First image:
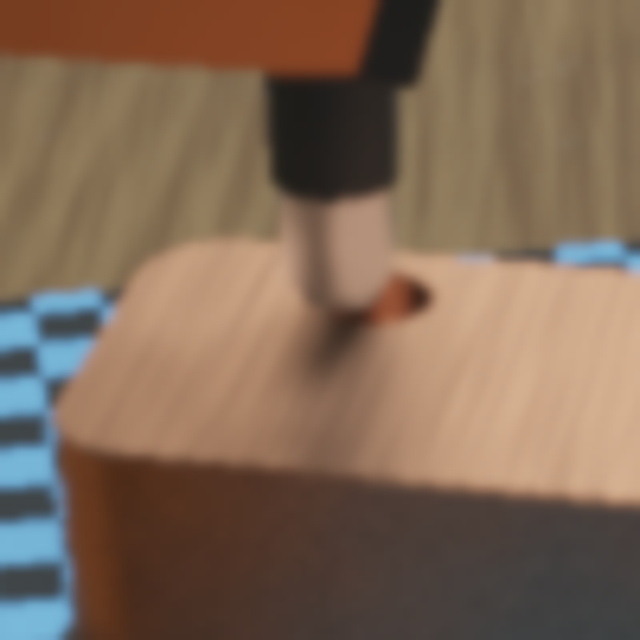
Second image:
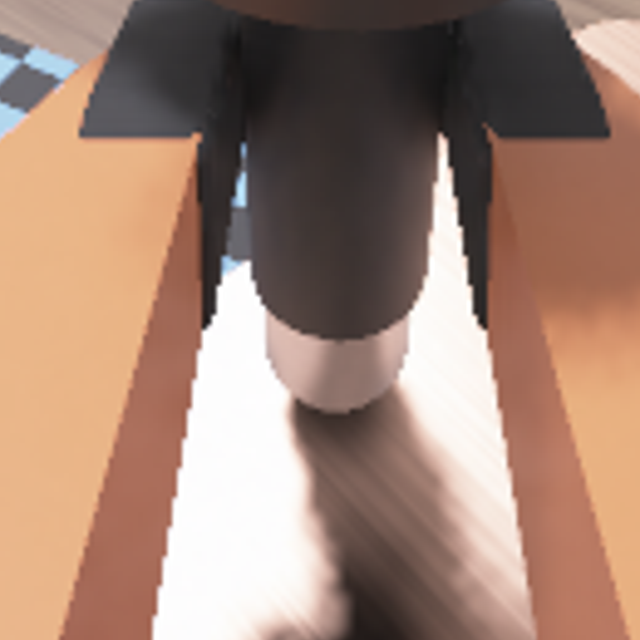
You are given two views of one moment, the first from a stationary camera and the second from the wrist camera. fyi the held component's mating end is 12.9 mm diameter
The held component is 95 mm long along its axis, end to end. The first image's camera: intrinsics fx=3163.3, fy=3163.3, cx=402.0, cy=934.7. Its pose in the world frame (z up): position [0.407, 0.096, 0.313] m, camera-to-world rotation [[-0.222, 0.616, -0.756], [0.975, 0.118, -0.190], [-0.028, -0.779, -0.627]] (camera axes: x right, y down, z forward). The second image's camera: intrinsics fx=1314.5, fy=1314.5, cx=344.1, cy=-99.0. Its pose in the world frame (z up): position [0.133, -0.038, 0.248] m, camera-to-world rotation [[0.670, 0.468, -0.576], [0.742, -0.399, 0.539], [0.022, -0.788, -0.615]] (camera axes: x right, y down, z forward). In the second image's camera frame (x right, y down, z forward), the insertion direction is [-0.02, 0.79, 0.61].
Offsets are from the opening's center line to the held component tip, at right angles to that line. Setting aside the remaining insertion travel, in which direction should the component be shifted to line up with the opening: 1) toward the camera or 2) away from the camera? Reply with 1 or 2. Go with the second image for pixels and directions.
2
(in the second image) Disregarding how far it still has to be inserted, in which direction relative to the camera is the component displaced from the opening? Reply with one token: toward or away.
toward
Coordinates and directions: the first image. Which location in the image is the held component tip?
[340, 291]
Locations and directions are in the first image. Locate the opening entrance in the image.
[377, 297]
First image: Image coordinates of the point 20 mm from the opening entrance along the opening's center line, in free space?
[371, 139]
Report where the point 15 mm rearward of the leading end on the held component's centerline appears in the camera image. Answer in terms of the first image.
[334, 171]
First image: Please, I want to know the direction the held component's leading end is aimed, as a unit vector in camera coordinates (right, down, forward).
[0.03, 0.78, 0.63]
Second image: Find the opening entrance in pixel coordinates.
[334, 328]
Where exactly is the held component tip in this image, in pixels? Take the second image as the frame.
[335, 362]
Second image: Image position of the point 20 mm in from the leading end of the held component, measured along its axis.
[340, 223]
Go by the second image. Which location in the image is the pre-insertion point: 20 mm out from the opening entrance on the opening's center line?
[338, 192]
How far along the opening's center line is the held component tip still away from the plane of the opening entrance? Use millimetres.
2.6 mm
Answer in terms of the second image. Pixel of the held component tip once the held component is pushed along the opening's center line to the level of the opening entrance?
[335, 378]
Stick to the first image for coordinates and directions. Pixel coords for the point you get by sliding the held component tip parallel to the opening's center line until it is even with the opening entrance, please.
[341, 310]
